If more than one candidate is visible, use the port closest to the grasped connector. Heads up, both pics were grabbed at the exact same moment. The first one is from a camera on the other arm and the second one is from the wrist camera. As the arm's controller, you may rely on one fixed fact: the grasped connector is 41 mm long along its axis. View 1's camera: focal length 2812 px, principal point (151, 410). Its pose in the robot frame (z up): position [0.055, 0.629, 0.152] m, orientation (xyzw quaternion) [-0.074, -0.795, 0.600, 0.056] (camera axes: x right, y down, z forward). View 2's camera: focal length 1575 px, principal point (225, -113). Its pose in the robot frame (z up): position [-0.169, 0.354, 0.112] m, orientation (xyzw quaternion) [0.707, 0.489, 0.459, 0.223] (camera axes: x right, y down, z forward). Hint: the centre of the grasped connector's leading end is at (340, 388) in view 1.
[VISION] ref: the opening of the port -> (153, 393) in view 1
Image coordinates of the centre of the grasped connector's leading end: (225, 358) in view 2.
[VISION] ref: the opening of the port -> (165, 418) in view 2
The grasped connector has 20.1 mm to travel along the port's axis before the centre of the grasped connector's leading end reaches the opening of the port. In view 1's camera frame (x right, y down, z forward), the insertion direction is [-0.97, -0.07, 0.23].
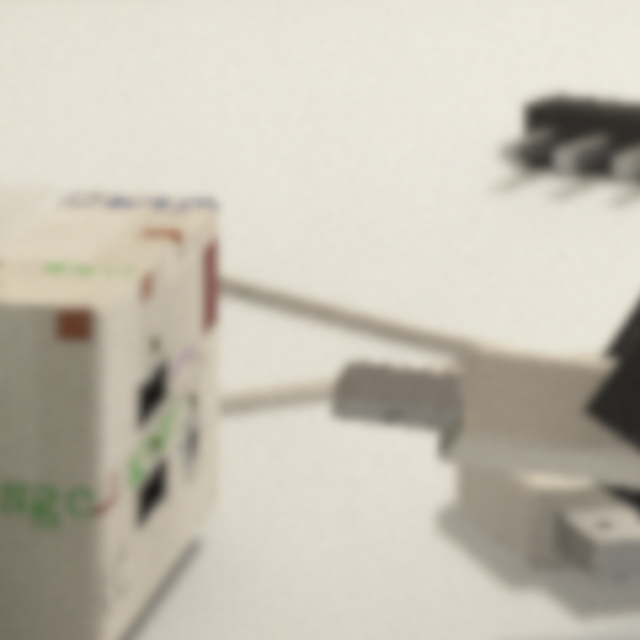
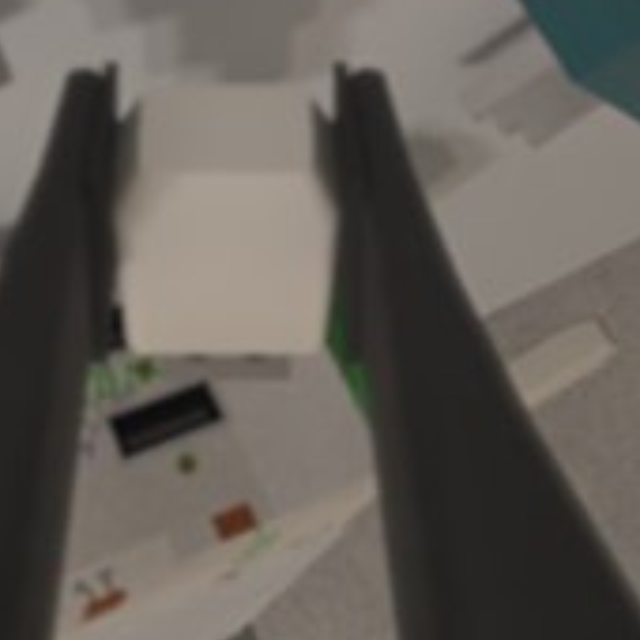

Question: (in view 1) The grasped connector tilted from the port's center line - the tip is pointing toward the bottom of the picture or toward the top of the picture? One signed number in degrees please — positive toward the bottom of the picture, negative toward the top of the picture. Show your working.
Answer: Tip at (340, 388)
20 mm back along its center line: (528, 413)
If it were straight, that would be at (532, 400)
The difference has a component of 12.3 px toward the bottom of the picture
At about 9.64 px/mm, that's 12.3 / 9.64 = 1.3 mm
Its back end leans asin(1.3 / 20) = 4° that way, so its tip points toward the top of the picture
Answer: -4
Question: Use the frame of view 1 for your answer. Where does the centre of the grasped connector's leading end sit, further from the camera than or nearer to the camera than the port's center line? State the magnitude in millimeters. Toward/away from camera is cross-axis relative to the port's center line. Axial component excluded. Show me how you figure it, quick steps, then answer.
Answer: View 1: tip at (340, 388), port at (153, 393)
View 2: tip at (225, 358), port at (165, 418)
Let g be the gap along the axis, d the offset away from view 1's camera, and s the offset downward in view 1
s ≈ -1.8 mm
In view 1 it looks 19.4 mm out along the axis: 0.97 g + 0.23 d = 19.4
In view 2 it looks 1.5 mm across the axis (right is positive): -0.73 d - 0.68 s = 1.5
Solving: g = 20.1 mm, d = -0.4 mm
Answer: 0.4 mm nearer
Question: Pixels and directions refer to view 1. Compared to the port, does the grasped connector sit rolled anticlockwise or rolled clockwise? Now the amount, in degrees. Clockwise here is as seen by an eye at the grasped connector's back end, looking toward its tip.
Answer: 27° clockwise
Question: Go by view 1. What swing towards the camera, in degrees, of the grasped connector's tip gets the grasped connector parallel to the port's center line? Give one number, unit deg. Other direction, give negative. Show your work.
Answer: If it were straight, the grasped connector would be seen about 81° from end-on
It's seen about 96° from end-on
Its back end leans 96 - 81 = 15° further from the camera, so its tip points nearer to the camera
Answer: -15
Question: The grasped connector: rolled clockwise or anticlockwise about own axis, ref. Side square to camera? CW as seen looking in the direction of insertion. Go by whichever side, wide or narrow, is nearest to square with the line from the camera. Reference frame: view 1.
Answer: clockwise
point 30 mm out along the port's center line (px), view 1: (434, 411)
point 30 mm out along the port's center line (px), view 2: (249, 296)
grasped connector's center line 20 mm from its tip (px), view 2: (225, 259)
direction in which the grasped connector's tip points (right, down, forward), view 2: [0.00, 0.65, 0.76]
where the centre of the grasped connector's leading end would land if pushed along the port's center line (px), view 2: (171, 435)
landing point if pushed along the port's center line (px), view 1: (153, 376)
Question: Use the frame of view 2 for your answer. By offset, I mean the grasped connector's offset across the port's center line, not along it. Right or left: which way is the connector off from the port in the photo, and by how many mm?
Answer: Right, 0.7 mm
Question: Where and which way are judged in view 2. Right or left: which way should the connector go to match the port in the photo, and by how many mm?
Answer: Left, 0.7 mm
